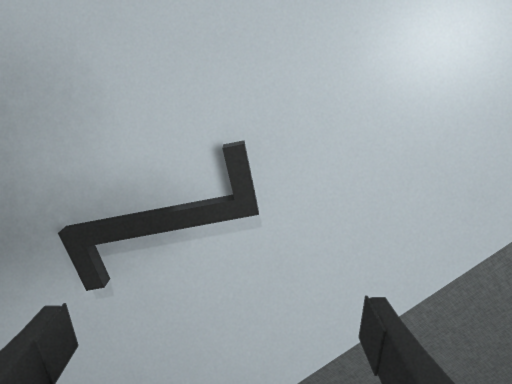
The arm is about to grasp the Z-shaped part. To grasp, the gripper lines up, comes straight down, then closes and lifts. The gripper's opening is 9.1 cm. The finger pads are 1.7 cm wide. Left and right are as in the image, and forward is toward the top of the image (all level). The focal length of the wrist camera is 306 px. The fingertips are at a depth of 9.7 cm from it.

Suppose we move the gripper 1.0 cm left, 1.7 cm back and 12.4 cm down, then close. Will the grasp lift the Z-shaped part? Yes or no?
No

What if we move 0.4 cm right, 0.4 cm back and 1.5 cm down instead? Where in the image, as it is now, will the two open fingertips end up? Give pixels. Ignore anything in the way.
[107, 302] and [356, 295]

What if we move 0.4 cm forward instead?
[70, 315] and [362, 308]
